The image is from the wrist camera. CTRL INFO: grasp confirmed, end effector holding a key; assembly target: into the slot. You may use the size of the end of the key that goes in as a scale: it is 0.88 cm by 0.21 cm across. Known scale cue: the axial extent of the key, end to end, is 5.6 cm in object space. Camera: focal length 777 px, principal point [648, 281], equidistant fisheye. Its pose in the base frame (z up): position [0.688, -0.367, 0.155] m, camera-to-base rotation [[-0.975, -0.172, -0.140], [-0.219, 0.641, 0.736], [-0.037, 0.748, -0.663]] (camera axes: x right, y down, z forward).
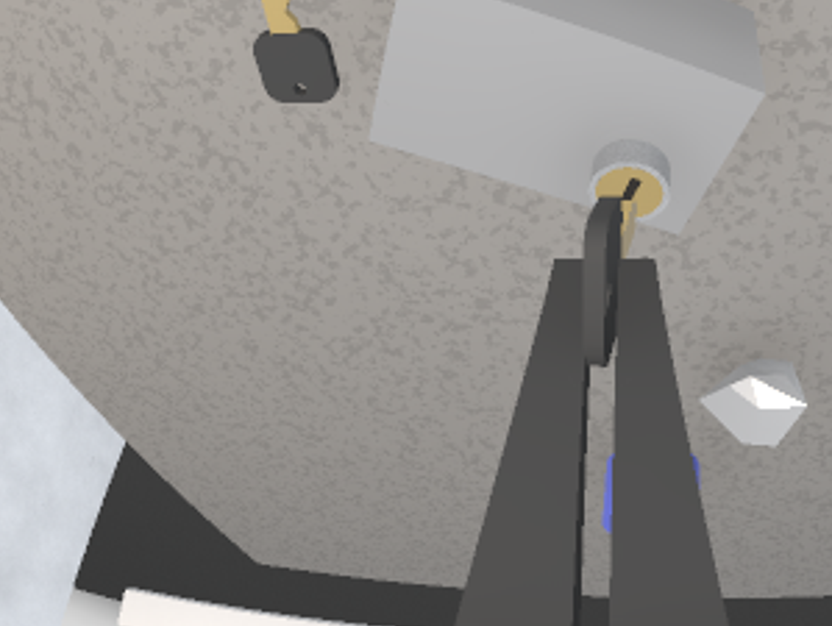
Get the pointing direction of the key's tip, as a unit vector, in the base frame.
[-0.15, 0.46, -0.87]
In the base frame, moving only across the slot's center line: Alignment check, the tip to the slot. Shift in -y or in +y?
+y
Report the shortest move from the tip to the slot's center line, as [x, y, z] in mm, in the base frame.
[0.2, 3.3, 0.0]
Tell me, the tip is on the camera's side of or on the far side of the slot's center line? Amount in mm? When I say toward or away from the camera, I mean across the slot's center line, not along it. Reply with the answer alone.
3 mm to the camera's side
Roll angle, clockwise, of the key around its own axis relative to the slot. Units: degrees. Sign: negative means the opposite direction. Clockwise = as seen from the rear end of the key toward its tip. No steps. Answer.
-22
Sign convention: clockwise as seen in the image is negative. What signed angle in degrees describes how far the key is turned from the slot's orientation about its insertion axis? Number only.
22
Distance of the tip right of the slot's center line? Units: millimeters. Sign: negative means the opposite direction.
1
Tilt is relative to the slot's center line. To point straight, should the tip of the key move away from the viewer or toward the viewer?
toward
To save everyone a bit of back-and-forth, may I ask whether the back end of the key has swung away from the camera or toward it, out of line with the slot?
Toward
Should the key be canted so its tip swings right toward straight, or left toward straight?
Left
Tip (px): [631, 207]
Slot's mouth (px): [629, 193]
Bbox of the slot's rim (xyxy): [616, 177, 642, 208]
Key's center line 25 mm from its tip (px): [618, 241]
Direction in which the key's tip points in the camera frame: [0.07, -0.33, 0.94]
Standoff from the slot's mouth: 8 mm
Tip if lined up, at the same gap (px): [627, 218]
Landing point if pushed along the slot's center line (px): [633, 182]
